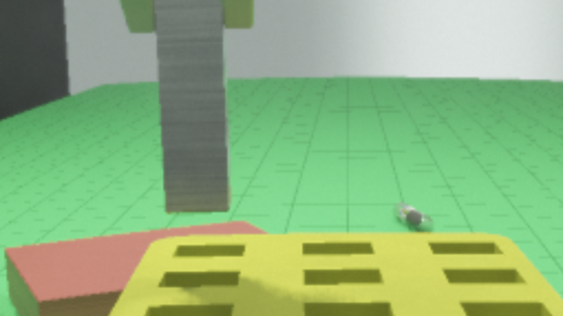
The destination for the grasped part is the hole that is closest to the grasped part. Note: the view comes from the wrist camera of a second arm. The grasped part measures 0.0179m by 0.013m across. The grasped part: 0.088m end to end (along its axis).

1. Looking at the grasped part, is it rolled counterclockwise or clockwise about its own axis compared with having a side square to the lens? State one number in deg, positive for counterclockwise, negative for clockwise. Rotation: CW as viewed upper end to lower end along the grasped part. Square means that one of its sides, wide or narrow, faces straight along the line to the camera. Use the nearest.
-5
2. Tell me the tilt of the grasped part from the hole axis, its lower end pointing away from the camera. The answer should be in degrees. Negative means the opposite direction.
0
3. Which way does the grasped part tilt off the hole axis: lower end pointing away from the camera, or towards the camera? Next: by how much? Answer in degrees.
0 degrees
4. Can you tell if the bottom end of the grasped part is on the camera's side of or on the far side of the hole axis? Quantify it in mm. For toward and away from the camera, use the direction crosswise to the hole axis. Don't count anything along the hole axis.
Unclear from this view: somewhere between 3.0 mm to the camera's side and 9.0 mm to the far side. A closer look or another angle would help.
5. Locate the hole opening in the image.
(200, 278)
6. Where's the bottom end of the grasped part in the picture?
(199, 209)
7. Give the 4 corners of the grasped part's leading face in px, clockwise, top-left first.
(172, 206), (229, 204), (227, 212), (167, 213)
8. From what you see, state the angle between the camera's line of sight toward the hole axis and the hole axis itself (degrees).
76 degrees
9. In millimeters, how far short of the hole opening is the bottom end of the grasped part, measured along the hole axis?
20.1 mm
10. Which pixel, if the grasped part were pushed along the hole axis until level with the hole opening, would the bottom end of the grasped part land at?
(202, 277)
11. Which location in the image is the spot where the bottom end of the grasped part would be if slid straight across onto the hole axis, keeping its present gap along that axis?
(196, 210)
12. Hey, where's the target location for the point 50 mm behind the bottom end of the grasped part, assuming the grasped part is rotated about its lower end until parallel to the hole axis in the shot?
(191, 33)
